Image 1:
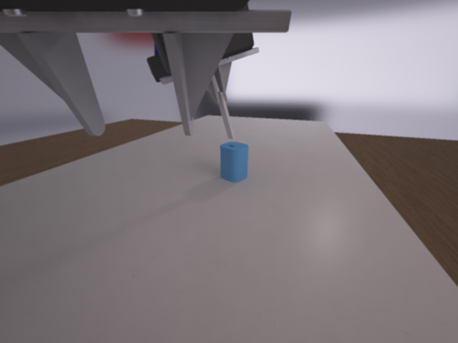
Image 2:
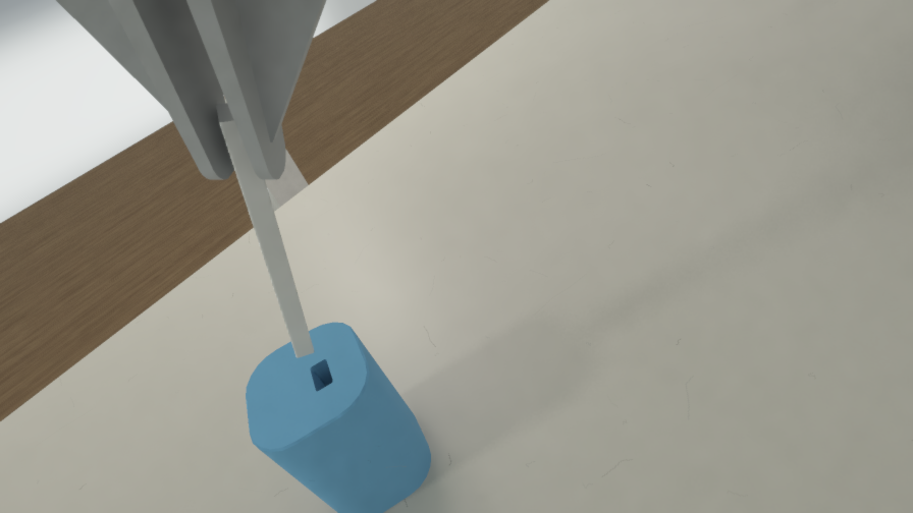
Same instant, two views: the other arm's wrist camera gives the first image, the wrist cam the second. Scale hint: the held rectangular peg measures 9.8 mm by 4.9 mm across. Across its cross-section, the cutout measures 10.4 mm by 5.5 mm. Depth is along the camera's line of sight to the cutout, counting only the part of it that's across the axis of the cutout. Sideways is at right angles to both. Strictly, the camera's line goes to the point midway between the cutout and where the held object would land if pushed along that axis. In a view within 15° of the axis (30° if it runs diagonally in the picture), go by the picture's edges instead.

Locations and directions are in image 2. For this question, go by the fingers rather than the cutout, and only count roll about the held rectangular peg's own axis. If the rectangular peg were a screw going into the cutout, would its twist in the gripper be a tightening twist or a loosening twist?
It would be a loosening twist of 25 degrees.
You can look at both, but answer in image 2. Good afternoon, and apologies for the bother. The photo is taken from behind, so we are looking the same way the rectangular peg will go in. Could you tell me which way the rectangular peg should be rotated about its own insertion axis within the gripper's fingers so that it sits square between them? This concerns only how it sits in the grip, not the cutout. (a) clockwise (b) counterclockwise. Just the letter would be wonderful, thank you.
a
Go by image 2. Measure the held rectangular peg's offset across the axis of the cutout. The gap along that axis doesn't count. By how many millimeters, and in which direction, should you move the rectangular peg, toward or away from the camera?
1.5 mm toward the camera
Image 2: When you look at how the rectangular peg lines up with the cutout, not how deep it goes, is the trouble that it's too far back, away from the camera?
Yes
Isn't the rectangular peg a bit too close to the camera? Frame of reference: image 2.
No
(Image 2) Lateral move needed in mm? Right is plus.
-1.7 mm
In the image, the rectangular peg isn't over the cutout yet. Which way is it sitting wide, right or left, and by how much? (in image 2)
Right, 1.7 mm
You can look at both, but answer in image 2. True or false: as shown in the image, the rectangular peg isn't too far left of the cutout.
True
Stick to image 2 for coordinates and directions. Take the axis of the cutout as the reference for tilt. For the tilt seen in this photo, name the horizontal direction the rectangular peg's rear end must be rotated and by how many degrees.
Left, 15°
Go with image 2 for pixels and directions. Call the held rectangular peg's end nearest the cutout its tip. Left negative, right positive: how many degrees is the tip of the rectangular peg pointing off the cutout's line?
-15°
